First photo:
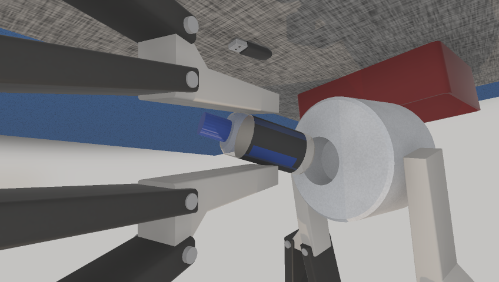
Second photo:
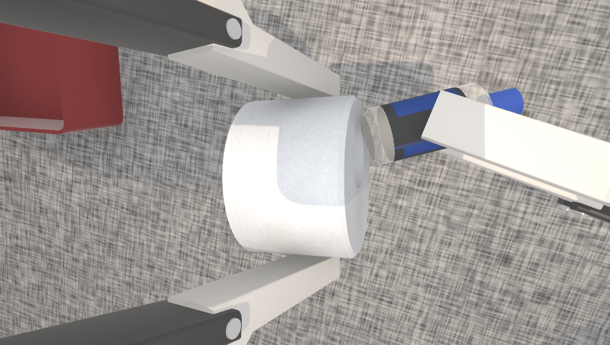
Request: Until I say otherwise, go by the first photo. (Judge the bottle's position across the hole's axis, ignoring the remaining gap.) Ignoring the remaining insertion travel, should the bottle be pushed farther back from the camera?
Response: No.
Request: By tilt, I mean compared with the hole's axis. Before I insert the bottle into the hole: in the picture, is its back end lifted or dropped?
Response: Lifted
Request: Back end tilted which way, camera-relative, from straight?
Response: Away from the camera.
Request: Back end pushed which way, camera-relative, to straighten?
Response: Toward the camera.
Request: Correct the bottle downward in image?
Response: Yes
